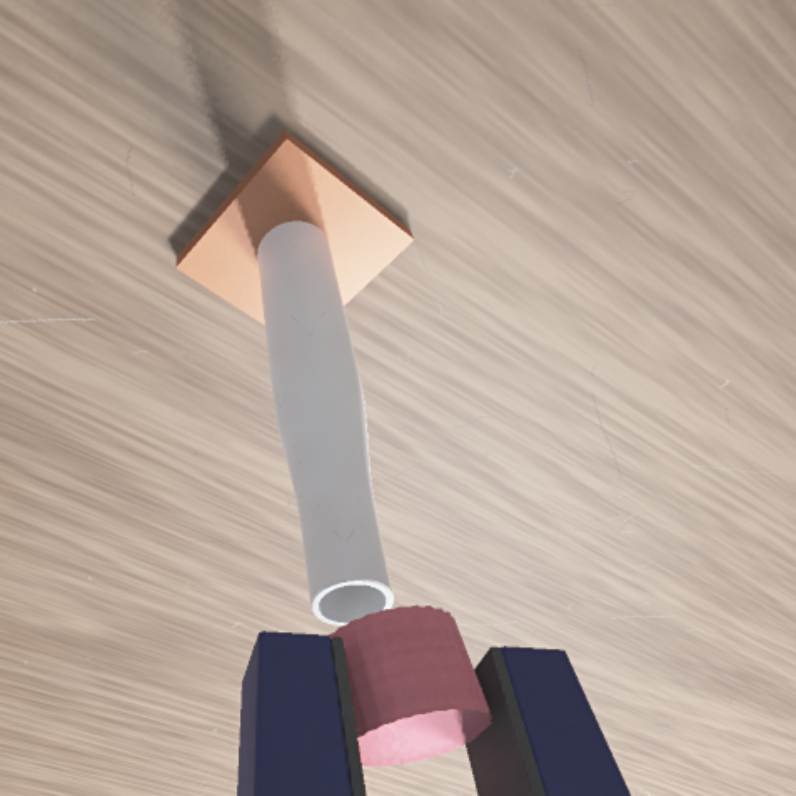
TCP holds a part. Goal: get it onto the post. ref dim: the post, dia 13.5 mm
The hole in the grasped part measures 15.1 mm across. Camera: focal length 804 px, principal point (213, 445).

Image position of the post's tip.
(352, 604)
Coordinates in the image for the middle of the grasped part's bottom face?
(385, 640)
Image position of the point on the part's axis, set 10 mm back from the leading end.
(408, 710)
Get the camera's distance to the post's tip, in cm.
13.6 cm
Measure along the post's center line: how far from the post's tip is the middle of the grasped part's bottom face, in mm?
14.8 mm
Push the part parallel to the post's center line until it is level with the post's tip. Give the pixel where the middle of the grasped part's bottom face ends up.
(369, 554)
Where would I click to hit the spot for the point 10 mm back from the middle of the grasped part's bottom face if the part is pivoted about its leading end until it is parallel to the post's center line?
(399, 707)
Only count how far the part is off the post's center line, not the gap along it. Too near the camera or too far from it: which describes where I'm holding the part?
Too near the camera.
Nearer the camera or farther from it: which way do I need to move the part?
Farther from it.
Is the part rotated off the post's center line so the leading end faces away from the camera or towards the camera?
towards
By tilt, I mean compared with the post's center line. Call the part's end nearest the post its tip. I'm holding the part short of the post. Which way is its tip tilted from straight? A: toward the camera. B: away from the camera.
A
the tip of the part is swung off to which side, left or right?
left
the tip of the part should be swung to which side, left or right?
right
